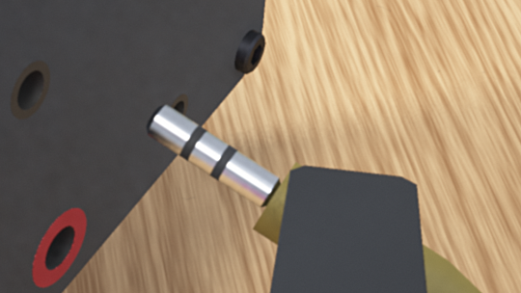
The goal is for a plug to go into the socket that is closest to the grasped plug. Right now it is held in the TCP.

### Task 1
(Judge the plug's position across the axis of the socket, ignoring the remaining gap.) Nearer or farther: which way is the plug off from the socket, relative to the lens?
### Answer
Farther
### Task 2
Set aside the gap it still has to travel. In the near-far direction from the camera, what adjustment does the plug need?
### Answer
Move it nearer the camera.
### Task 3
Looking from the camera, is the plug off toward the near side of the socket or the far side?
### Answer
Far side
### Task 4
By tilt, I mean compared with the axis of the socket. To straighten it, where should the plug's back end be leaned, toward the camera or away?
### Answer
It should be leaned toward the camera.
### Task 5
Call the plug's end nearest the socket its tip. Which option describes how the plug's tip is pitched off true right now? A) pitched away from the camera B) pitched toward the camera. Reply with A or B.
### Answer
B
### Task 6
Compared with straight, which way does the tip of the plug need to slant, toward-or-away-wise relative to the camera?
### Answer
Away from the camera
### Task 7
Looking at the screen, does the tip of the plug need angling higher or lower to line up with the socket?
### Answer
Lower
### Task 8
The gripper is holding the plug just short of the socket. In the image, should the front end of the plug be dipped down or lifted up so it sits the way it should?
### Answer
down
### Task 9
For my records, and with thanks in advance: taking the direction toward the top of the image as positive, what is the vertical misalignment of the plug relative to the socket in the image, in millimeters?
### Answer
+2.7 mm
